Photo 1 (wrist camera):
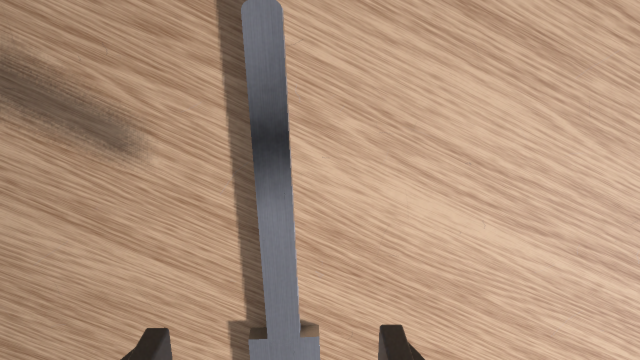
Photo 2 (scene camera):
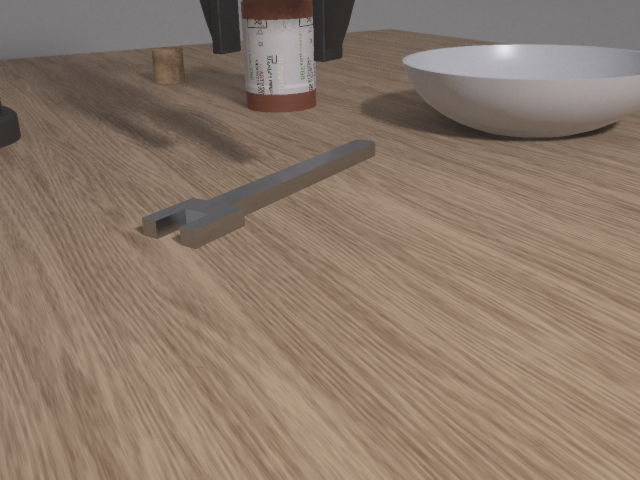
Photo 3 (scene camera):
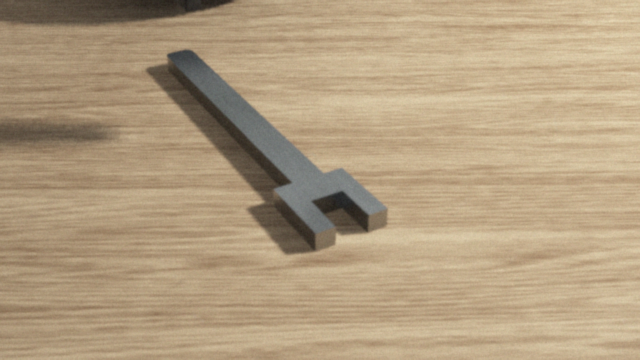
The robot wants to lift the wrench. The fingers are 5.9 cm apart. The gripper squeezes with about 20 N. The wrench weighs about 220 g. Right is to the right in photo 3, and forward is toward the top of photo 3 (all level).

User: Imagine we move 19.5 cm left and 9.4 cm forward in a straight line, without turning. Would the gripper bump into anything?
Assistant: Yes.
